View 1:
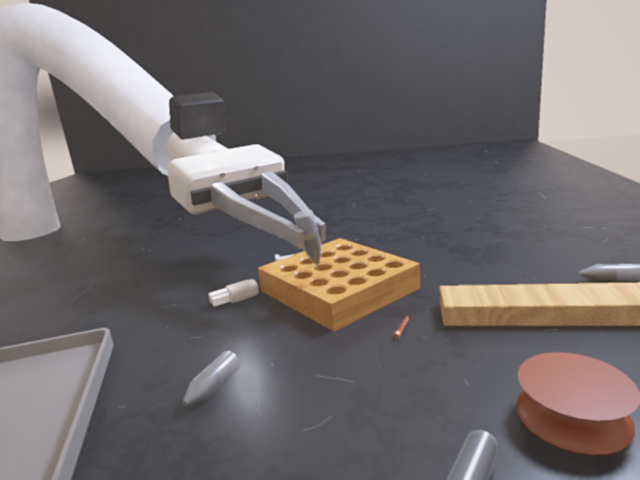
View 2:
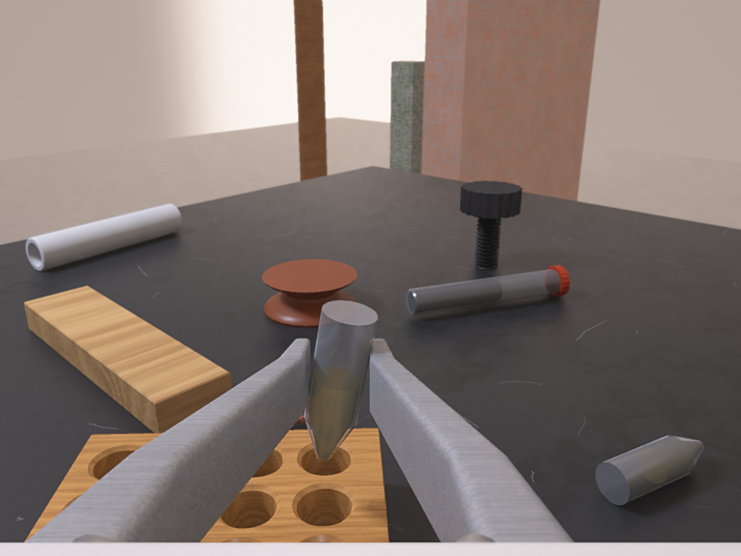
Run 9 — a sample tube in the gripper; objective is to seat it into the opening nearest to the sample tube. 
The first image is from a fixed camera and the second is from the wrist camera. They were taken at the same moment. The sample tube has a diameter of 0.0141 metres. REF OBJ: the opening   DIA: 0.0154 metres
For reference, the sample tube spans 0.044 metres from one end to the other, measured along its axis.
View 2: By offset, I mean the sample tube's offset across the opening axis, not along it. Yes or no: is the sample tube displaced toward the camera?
No
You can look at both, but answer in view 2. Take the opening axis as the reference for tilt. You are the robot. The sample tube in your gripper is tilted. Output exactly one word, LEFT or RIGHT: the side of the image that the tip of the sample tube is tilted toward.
LEFT
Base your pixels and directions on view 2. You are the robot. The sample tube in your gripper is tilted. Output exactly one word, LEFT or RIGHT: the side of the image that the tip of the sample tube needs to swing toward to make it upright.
RIGHT
